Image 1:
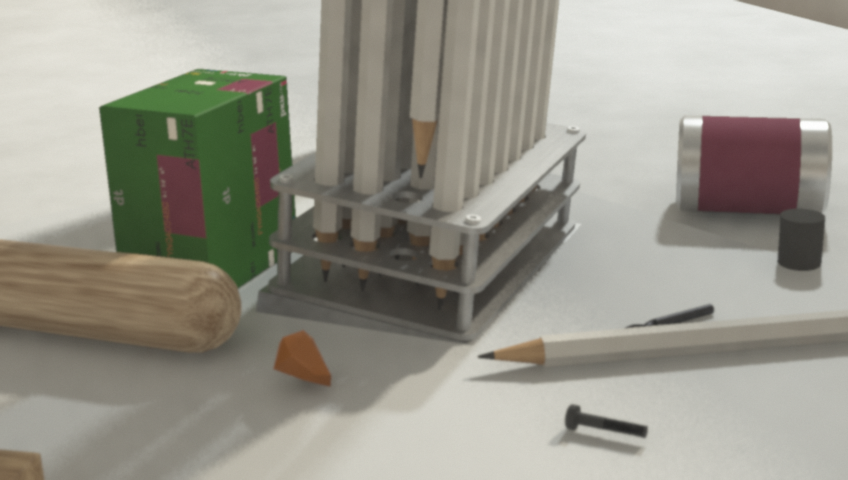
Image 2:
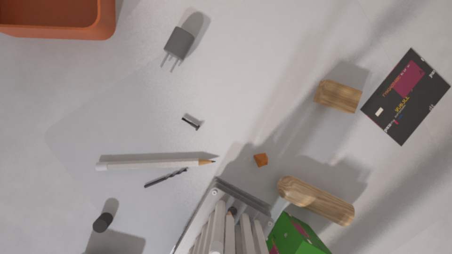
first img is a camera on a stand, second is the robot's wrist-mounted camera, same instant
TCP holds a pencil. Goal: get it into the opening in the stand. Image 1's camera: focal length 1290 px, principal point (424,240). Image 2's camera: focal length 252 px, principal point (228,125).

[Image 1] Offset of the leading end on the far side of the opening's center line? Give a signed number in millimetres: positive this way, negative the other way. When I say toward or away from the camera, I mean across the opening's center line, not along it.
-3.7
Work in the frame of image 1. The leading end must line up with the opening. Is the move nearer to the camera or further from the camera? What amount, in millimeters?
Further, 3.7 mm
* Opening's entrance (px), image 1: (407,197)
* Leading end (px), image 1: (420,177)
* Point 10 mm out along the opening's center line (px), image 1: (409,170)
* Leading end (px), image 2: (229,210)
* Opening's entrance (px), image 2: (232,211)
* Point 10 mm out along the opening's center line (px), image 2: (232,214)
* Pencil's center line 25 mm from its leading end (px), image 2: (229,221)
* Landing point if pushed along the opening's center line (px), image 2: (229,207)
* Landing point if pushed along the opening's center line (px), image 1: (419,201)
